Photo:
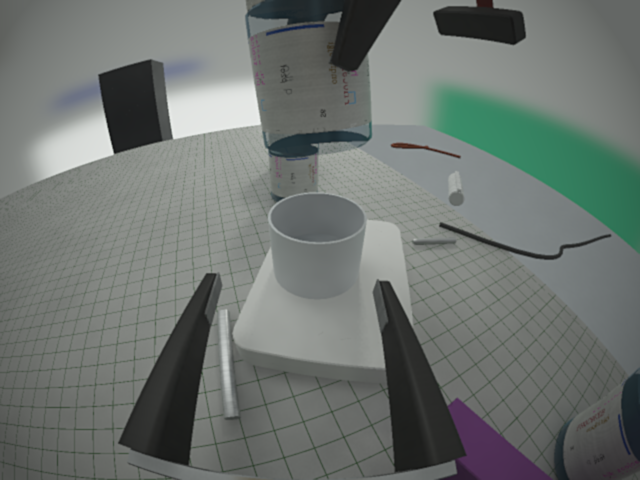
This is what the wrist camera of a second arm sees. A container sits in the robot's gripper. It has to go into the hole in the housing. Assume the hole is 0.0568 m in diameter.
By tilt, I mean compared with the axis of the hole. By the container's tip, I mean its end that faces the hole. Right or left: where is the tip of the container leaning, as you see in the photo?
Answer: right
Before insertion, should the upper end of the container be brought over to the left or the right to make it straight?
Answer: right
